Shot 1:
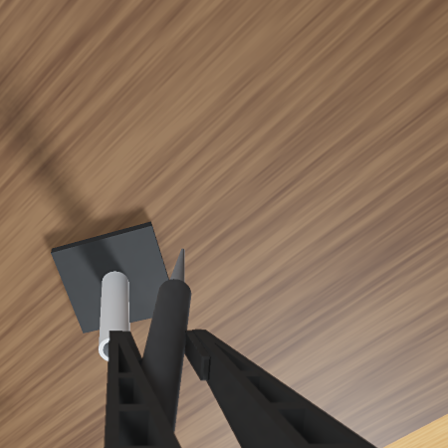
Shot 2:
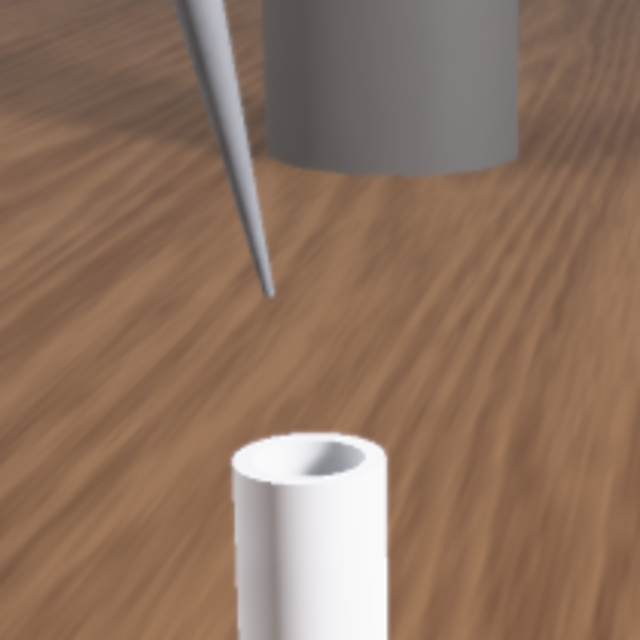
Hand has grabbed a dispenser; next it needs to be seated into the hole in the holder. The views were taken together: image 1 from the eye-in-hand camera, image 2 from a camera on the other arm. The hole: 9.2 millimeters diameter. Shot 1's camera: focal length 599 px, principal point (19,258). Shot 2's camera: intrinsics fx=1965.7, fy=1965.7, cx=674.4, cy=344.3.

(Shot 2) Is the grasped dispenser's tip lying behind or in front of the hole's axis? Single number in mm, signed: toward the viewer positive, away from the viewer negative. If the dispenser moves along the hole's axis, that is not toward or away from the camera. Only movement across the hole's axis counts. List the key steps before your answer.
Shot 2: tip at (269,296), hole at (309,458)
Shot 1: tip at (182,249), hole at (114,350)
Let g be the gap along the axis, d the offset away from shot 2's camera, and s the offset to the right in shot 2
s ≈ -3.2 mm
In shot 2 it looks 17.4 mm out along the axis: 0.94 g + 0.34 d = 17.4
In shot 1 it looks -35.8 mm out along the axis: 0.61 g - 0.68 d + 0.41 s = -35.8
Solving: g = 0.1 mm, d = 50.8 mm
Final answer: -50.8
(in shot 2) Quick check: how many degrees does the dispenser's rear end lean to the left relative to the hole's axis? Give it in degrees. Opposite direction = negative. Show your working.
Tip at (269,296)
30 mm back along its center line: (201,17)
If it were straight, that would be at (261,12)
The difference has a component of 59.7 px to the left
At about 10.03 px/mm, that's 59.7 / 10.03 = 6.0 mm
Its rear end leans asin(6.0 / 30) = 12° that way, so its tip points to the right
Final answer: 12
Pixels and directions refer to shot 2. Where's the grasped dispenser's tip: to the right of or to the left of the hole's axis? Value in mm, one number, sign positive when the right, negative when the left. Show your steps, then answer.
Tip at (269,296), hole at (309,458)
Gap along the axis ≈ 0.3 mm
Pushed straight in, it lands at (269,298)
Its miss has a component of 34.7 px to the left
Scale that way ≈ 10.79 px/mm
Offset = 34.7 / 10.79 = 3.2 mm
Final answer: -3.2
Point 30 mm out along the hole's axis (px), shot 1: (113,402)
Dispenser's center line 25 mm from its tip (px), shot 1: (177,277)
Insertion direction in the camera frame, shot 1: [0.14, -0.48, 0.86]
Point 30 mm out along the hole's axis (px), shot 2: (300,96)
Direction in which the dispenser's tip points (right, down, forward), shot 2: [0.17, 0.94, 0.29]
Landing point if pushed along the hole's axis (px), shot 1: (182,249)
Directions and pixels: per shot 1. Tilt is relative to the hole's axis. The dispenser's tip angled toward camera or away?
away
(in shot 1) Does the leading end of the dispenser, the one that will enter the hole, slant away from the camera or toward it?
away
